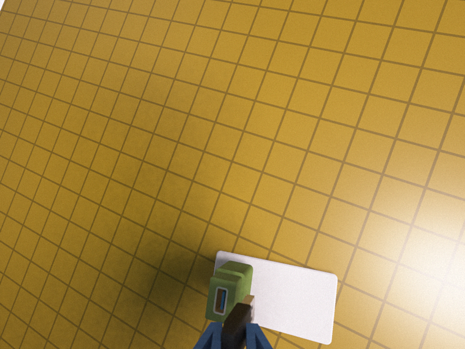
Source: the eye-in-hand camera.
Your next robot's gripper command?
Swing the grasped part's back end 3 degrees right and 5 degrees toward the top of the picture, pivoting on its tip. Roll it 4 degrees clockwise, as seen from its back end. Shift the grasped part 19.4 mm left and 2.4 mm toward the bottom of the picture. Then guide it straight in.
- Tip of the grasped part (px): (250, 306)
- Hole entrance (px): (220, 300)
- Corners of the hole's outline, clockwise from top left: (217, 288), (226, 290), (223, 313), (214, 311)
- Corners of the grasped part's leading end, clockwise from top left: (246, 293), (255, 295), (254, 319), (245, 317)
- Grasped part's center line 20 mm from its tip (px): (238, 327)
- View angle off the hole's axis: 26 degrees
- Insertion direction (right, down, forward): [0.27, 0.12, 0.95]
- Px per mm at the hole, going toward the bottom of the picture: 1.9
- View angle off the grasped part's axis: 29 degrees
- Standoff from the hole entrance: 10.5 mm
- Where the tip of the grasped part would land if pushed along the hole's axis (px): (254, 299)
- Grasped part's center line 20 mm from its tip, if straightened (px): (240, 323)
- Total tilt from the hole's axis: 6 degrees
